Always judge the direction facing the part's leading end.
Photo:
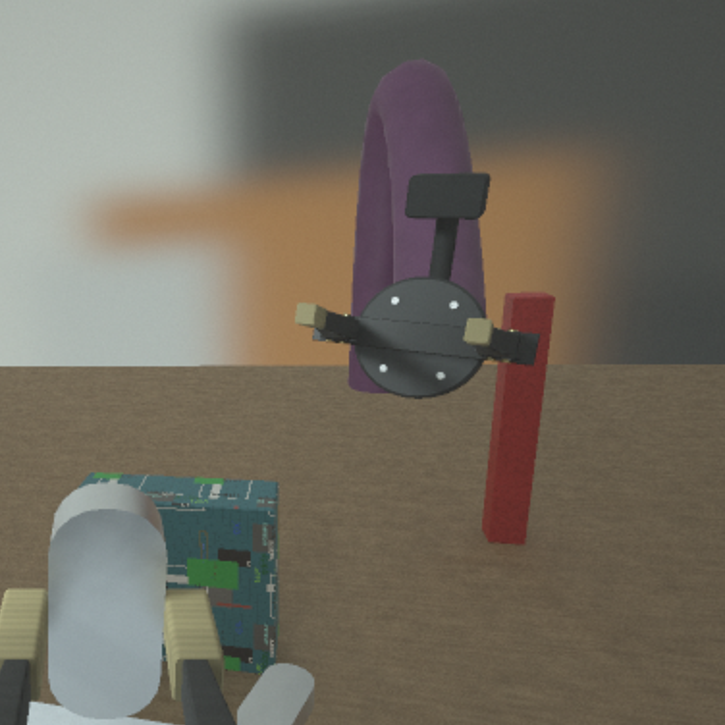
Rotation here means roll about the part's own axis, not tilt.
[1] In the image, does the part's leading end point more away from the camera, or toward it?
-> away
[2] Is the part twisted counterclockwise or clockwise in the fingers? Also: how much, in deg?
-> 1° counterclockwise
